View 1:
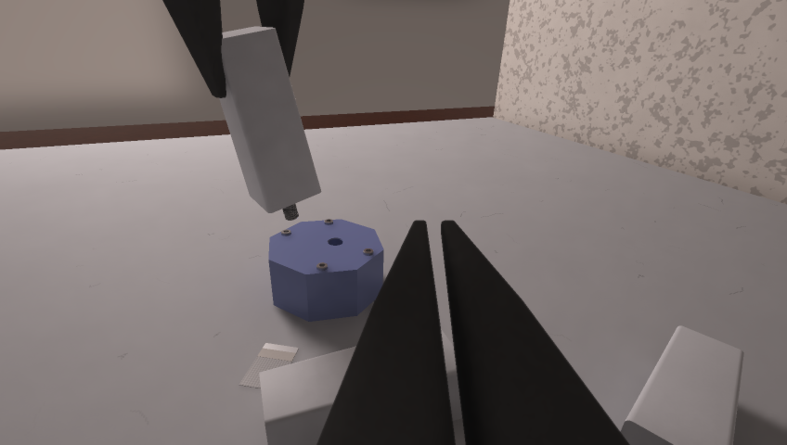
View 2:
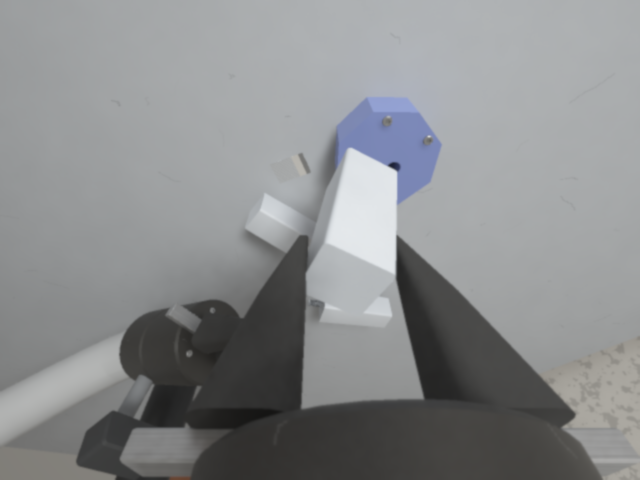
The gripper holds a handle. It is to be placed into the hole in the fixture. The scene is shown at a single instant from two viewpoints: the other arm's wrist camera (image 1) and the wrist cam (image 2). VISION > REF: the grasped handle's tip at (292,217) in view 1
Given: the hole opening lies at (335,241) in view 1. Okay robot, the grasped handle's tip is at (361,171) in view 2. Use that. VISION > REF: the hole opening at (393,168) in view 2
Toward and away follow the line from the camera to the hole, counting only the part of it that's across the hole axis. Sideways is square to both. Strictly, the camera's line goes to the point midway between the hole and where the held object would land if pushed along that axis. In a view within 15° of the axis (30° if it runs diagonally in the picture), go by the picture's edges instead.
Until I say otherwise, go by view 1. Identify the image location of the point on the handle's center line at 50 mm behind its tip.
(266,132)

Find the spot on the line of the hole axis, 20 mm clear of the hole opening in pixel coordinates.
(334,212)

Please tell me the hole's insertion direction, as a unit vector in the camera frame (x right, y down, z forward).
[-0.04, 0.90, 0.44]

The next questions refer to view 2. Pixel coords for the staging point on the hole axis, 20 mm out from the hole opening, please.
(399,183)

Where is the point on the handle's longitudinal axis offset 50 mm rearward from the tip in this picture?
(354,214)

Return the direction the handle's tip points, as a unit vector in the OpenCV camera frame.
[0.18, -0.59, 0.78]

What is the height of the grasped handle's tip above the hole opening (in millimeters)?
23.9 mm

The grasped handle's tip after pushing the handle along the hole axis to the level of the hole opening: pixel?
(358,154)

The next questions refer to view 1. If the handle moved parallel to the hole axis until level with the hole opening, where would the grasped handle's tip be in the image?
(295,253)

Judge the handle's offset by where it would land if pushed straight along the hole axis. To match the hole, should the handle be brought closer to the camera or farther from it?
Farther

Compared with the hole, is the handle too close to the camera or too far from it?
Too close

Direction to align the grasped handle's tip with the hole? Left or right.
right

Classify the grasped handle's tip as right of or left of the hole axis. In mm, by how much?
left, 24.7 mm

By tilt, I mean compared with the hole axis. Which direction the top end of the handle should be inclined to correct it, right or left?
It should be inclined to the right.

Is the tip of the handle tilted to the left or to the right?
The tip is tilted to the right.

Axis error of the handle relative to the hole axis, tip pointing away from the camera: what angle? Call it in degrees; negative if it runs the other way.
5

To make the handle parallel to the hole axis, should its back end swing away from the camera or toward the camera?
away

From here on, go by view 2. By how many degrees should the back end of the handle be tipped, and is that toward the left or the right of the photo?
8°, toward the right.

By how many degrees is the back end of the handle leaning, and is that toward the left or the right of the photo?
8°, toward the left.
